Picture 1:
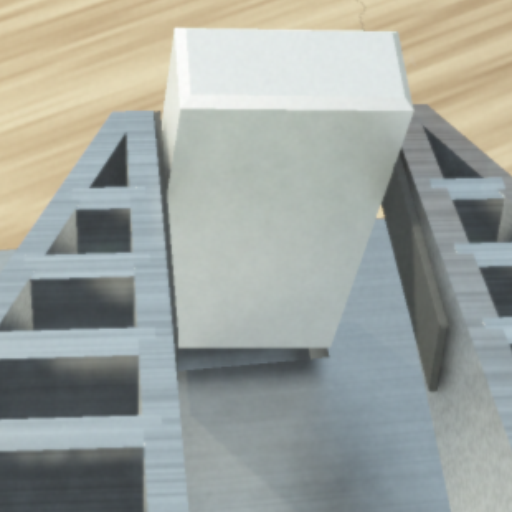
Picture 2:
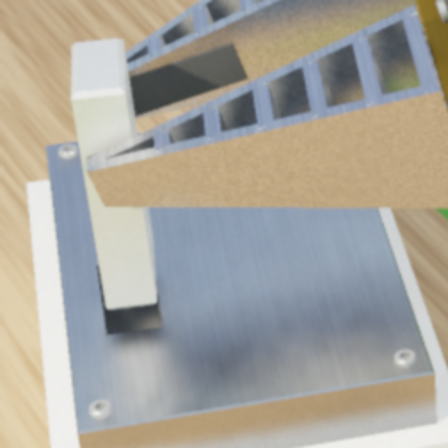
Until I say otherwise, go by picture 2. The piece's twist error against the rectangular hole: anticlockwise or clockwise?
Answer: The twist error is clockwise.
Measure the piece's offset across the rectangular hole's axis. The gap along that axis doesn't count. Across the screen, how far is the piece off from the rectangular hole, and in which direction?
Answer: 1 mm to the right
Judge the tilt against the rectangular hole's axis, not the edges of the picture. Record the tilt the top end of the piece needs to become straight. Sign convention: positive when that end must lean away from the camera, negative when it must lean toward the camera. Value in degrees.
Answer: -4°
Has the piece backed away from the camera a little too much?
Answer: Yes
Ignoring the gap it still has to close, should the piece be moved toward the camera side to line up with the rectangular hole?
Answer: Yes
